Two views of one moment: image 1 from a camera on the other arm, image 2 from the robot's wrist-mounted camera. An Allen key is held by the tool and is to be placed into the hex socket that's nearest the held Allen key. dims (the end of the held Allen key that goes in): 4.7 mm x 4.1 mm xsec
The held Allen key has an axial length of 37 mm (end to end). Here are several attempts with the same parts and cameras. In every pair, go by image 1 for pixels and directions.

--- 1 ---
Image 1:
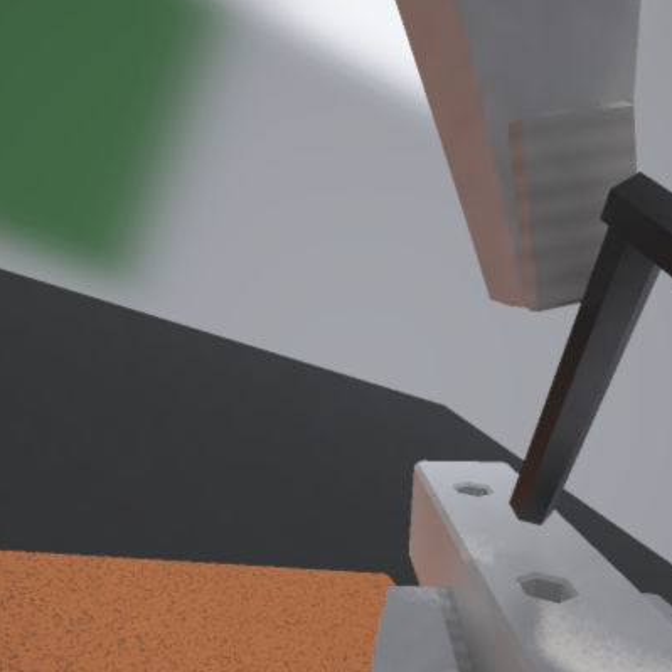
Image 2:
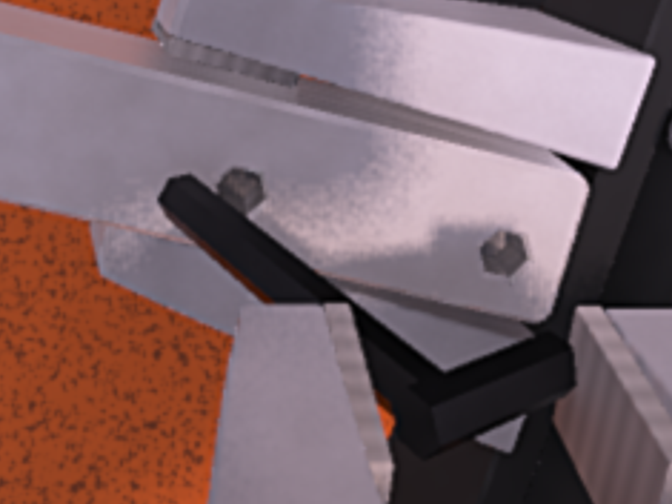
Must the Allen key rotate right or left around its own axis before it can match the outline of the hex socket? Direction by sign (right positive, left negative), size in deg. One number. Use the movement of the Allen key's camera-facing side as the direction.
-13

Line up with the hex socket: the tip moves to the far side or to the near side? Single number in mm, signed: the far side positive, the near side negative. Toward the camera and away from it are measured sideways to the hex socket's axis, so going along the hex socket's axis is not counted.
-6

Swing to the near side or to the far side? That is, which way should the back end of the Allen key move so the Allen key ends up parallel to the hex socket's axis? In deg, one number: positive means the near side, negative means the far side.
-29
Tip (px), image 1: [529, 509]
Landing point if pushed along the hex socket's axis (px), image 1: [525, 555]
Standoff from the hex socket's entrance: 5 mm

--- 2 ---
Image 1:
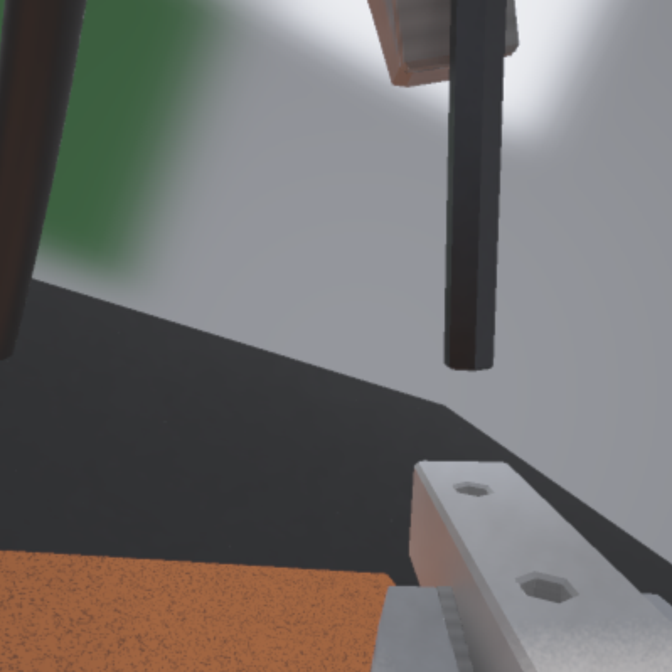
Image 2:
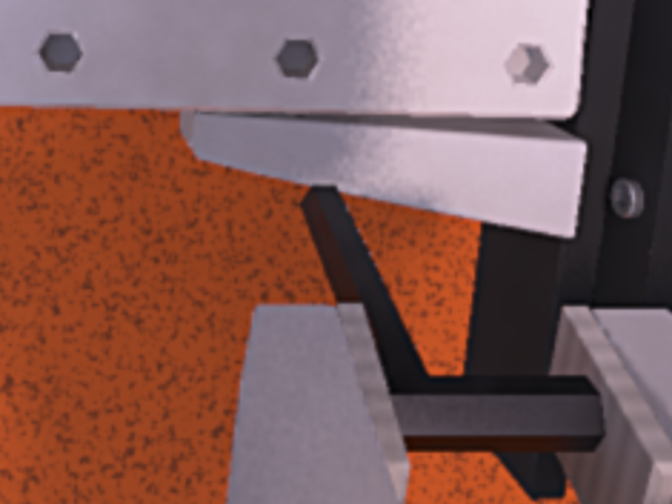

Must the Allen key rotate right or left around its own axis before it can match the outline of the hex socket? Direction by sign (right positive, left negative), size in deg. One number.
0

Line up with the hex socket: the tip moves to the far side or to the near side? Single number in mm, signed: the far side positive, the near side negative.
3

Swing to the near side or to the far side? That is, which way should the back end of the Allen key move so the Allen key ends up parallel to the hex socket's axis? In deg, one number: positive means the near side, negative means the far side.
-2
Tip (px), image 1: [468, 367]
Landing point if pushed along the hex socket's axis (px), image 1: [451, 585]
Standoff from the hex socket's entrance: 22 mm

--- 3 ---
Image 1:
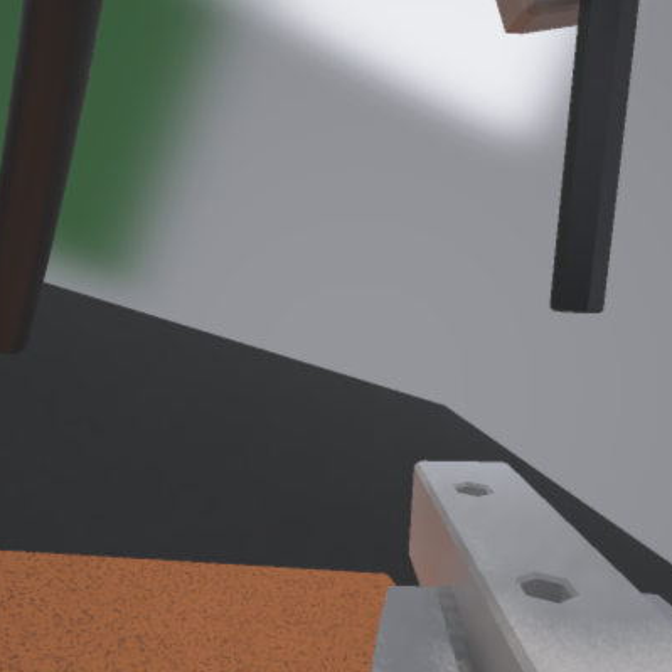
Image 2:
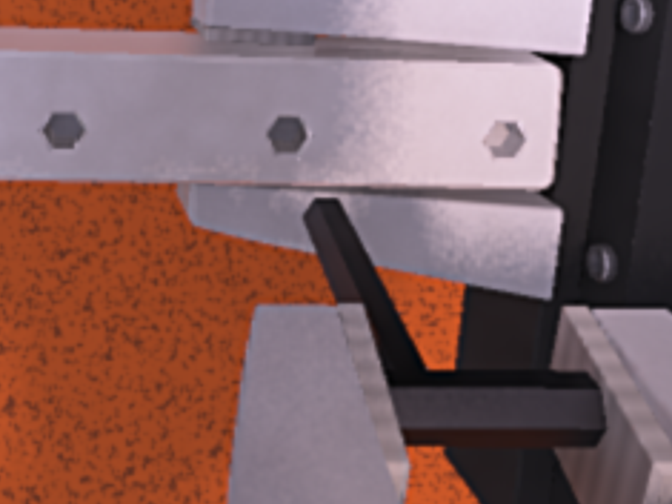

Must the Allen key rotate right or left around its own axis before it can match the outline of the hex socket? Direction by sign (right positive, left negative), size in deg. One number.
0

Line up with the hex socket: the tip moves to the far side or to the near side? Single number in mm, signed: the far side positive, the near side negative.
0

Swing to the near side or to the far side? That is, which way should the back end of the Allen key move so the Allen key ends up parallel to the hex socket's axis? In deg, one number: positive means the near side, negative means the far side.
0
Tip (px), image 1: [575, 312]
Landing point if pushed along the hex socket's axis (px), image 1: [546, 586]
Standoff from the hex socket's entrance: 27 mm
